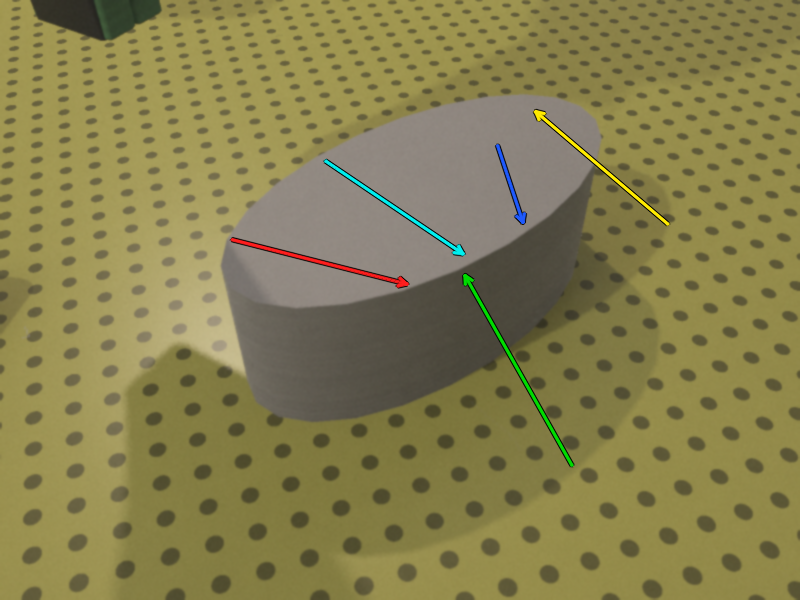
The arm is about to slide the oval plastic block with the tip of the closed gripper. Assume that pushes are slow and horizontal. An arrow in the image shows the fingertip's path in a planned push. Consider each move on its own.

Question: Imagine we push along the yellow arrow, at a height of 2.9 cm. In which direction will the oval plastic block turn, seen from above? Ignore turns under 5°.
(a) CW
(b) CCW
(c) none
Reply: b

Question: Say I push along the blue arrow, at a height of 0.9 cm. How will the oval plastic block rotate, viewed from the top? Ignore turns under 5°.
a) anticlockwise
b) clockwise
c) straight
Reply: b

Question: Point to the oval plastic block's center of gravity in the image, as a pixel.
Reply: (425, 247)
